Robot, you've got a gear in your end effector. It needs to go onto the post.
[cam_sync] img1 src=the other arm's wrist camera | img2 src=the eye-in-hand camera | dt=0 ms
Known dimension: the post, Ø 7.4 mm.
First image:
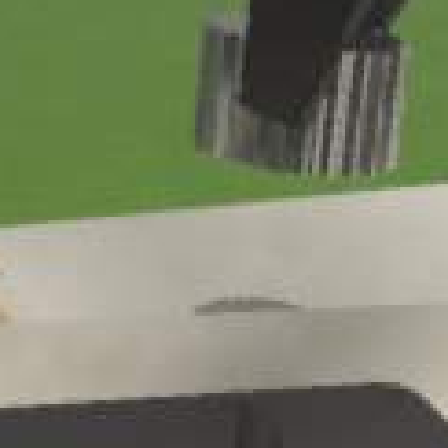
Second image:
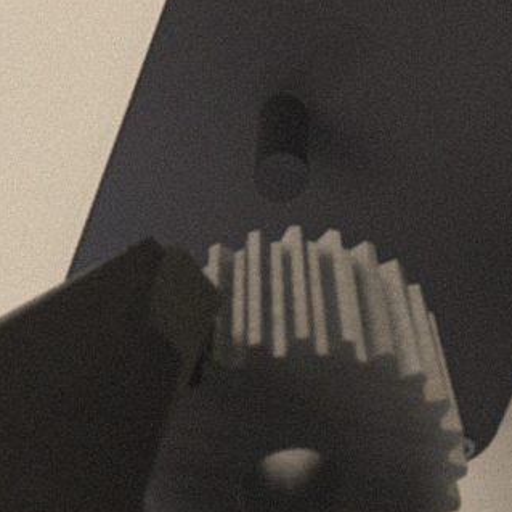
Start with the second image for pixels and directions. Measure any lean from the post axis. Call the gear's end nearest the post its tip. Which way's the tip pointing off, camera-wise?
Toward the camera.
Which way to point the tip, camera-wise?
Away from the camera.
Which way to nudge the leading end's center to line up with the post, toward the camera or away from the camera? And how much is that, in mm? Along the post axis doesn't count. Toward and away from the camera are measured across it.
Toward, 2.1 mm
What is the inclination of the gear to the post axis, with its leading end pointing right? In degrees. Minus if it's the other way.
-2
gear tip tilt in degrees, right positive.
-2
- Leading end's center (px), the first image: (294, 151)
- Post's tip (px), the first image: (262, 399)
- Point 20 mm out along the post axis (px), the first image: (274, 283)
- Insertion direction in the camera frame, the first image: [-0.13, 0.93, 0.35]
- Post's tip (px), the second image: (281, 177)
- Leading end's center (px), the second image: (285, 363)
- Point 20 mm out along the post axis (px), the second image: (279, 246)
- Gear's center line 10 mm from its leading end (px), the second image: (288, 427)
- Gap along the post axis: 41.5 mm
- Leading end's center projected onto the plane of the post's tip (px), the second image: (286, 192)
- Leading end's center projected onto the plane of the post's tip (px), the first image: (269, 394)
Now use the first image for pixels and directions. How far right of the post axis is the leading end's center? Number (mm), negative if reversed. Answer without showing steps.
1.1
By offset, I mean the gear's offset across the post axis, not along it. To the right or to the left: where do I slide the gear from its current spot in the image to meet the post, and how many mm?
To the left, 1.1 mm
